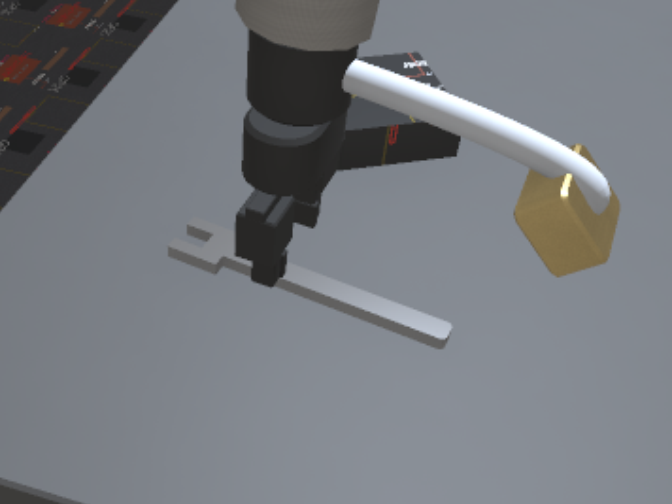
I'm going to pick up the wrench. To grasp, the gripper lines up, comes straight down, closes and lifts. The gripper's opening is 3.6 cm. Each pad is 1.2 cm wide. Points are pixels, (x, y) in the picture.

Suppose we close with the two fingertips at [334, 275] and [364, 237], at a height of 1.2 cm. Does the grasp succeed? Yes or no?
No
